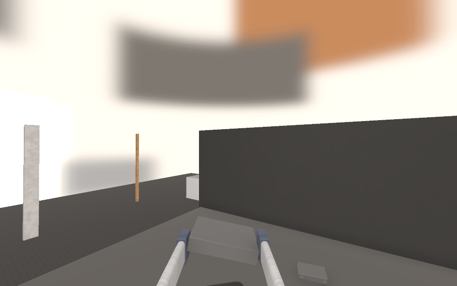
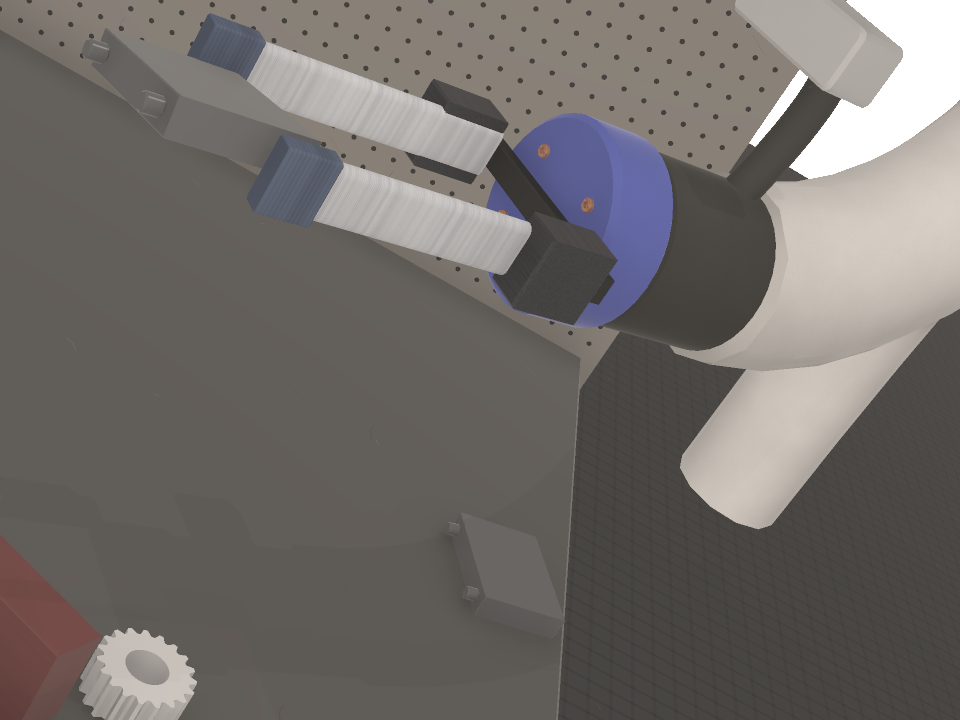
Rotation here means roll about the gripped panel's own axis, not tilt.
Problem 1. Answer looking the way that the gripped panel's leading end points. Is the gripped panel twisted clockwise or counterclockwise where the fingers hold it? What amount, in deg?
12° clockwise
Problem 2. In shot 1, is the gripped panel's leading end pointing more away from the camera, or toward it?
away
